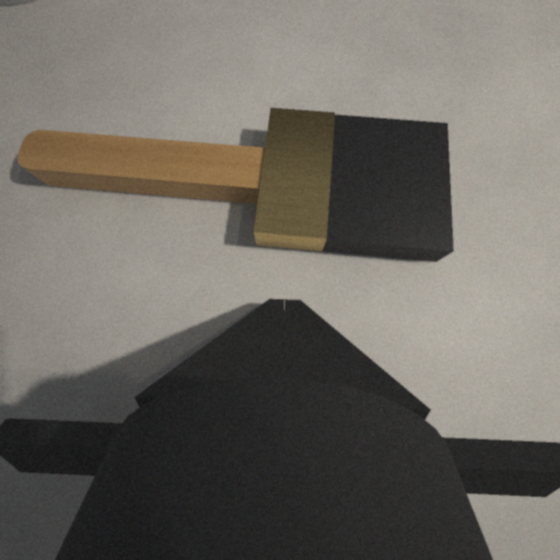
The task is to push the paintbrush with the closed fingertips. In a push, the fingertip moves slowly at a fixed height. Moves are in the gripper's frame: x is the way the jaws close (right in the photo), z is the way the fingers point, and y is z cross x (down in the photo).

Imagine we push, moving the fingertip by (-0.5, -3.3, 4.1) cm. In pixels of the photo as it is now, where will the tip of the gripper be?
(277, 178)

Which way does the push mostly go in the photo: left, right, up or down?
up

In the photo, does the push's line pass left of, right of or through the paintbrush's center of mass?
Through it

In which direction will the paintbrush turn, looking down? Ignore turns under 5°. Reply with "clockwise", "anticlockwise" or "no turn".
no turn

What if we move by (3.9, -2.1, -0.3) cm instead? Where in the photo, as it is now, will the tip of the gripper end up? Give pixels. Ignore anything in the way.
(411, 266)
